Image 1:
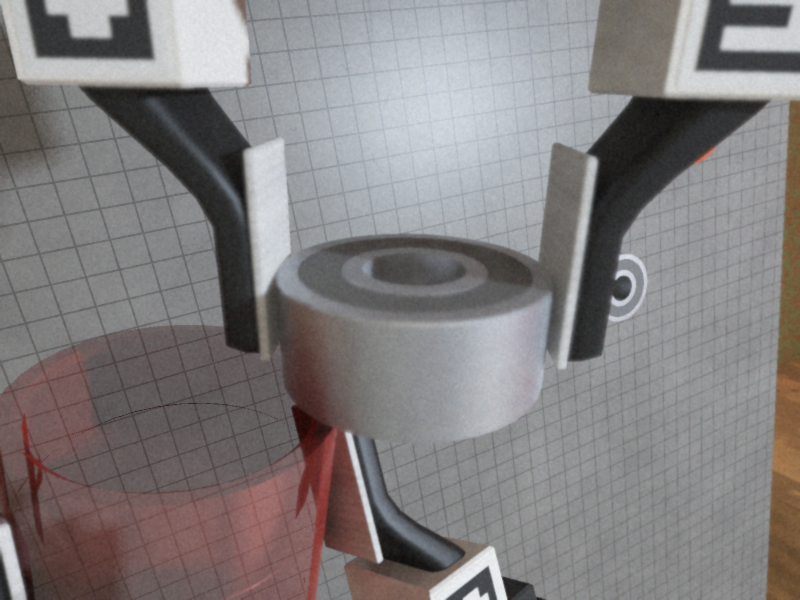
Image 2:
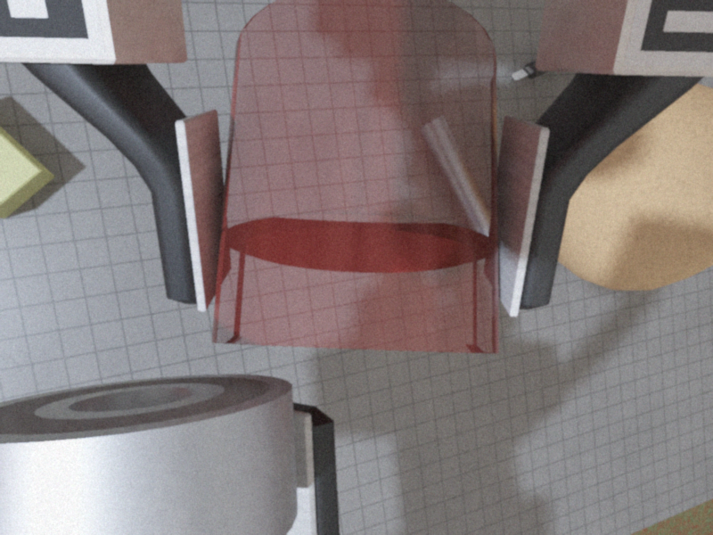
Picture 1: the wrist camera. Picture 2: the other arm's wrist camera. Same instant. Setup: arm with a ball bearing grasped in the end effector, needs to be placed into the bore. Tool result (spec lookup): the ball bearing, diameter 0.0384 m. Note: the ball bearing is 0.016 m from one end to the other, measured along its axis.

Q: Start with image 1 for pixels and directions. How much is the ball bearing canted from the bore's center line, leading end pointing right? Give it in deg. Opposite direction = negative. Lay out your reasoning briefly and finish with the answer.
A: Leading end at [411, 365]
10 mm back along its center line: [413, 304]
If it were straight, that would be at [422, 305]
The difference has a component of 8.4 px left
At about 6.76 px/mm, that's 8.4 / 6.76 = 1.2 mm
Its back end leans asin(1.2 / 10) = 7° that way, so its leading end points right
Answer: 7

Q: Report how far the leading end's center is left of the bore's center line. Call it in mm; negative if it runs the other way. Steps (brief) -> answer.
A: Leading end at [411, 365], bore at [183, 392]
Gap along the axis ≈ 7.0 mm
Pushed straight in, it lands at [404, 404]
Its miss has a component of 221.6 px right
Scale that way ≈ 6.69 px/mm
Offset = 221.6 / 6.69 = 33.1 mm
Answer: -33.1
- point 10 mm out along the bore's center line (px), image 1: [183, 330]
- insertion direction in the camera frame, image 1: [-0.14, 0.92, 0.37]
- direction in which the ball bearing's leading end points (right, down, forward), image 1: [-0.02, 0.93, 0.37]
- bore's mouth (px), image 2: [354, 347]
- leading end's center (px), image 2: [136, 398]
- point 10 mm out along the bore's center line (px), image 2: [352, 410]
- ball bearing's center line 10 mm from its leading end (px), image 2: [138, 481]
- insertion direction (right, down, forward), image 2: [0.04, -0.99, 0.15]
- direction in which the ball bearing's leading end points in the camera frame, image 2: [-0.06, -1.00, 0.07]
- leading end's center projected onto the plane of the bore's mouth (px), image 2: [142, 340]

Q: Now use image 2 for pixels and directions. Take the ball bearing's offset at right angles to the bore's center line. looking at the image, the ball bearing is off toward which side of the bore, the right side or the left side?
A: the left side
